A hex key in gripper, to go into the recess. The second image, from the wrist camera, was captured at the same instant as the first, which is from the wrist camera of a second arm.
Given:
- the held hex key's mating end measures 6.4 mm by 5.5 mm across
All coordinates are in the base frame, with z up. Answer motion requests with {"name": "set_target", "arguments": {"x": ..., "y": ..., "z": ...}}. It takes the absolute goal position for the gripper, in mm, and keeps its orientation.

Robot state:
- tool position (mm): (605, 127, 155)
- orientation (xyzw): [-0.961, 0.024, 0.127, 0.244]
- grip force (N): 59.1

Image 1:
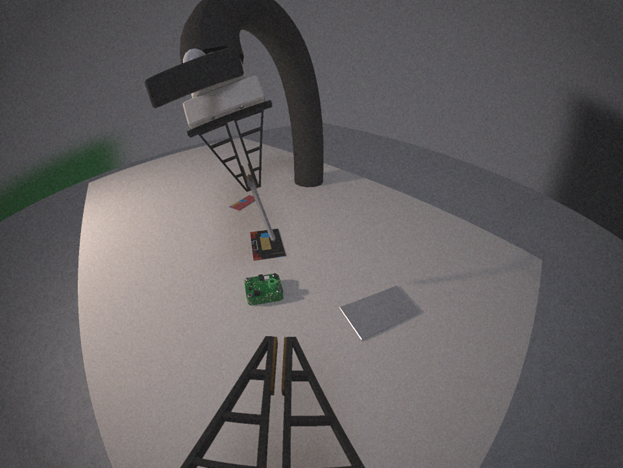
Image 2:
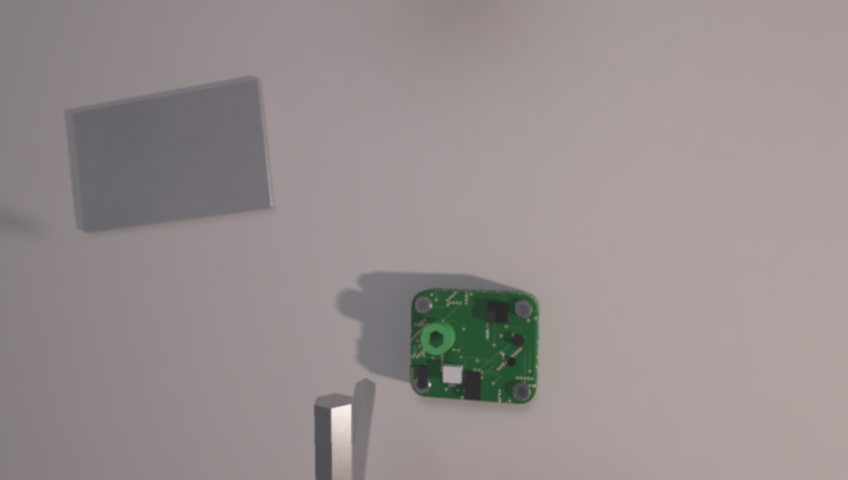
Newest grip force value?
59.1 N

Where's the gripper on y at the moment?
127
